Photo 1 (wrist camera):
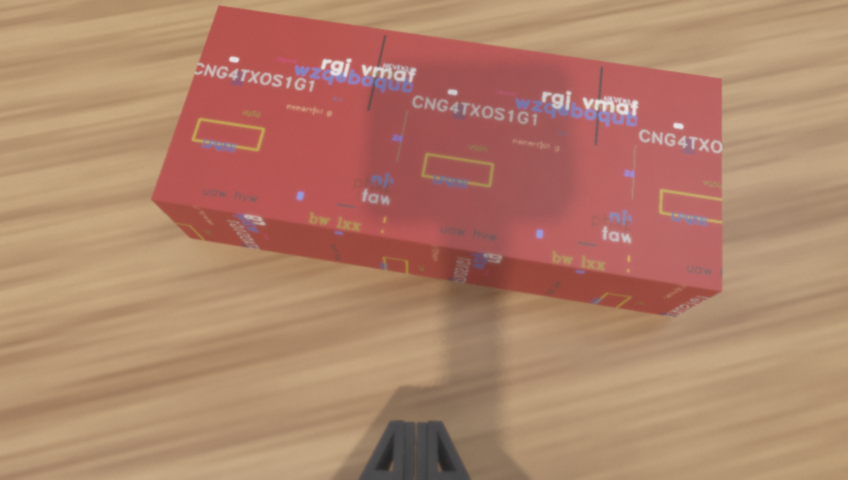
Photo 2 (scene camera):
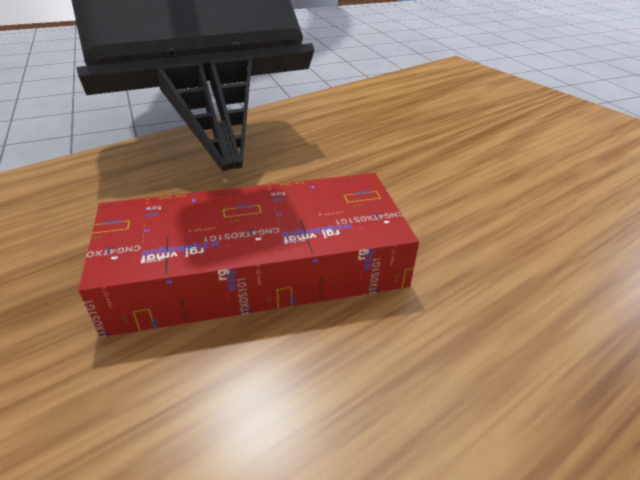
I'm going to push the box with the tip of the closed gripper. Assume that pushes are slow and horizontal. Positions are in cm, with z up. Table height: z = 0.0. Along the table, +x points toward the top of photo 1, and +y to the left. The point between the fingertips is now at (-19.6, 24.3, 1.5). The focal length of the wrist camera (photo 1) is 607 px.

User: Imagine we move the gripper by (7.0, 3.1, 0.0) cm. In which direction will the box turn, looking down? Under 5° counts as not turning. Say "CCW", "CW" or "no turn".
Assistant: CW

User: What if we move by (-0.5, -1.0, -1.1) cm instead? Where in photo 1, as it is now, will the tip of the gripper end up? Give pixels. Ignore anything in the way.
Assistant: (458, 456)

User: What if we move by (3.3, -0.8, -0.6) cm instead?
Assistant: (448, 289)
